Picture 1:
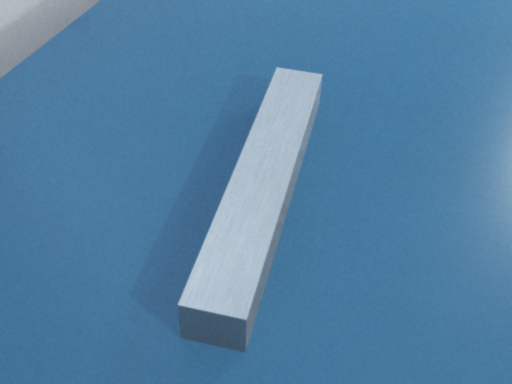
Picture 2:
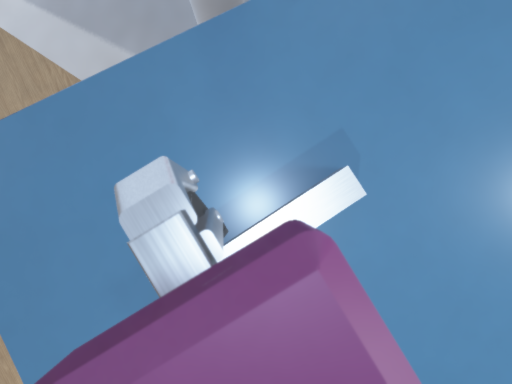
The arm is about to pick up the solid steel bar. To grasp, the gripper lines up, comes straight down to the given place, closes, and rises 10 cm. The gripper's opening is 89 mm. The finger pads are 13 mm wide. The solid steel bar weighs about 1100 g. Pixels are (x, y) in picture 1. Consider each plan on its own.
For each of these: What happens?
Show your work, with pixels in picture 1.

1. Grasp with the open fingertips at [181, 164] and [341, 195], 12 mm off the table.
Way in: clear.
The fingers overlap it by 12 mm from their tips.
Width at the pads: 29 mm
Once gripped, the pads press on it head-on.
Weight: about 1100 g
Center of mass: [264, 182], 2 mm horizontally from the middle of where it's gripped
The pads can hold that.
Answer: It's held firmly, and lifts cleanly.

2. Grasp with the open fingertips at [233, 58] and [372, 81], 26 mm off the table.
Way in: clear.
Between the pads: nothing. They close 2 mm short of it.
Answer: The fingers miss it, and close on air.

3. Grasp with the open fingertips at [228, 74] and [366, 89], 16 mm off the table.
Way in: clear.
The fingers overlap it by 8 mm from their tips.
Width at the pads: 29 mm
Once gripped, the pads press on it head-on.
Weight: about 1100 g
Center of mass: [264, 182], 95 mm horizontally from the middle of where it's gripped
That's more twist than the pads can resist.
Answer: It swings in the fingers, since they grip too far from its center of mass.
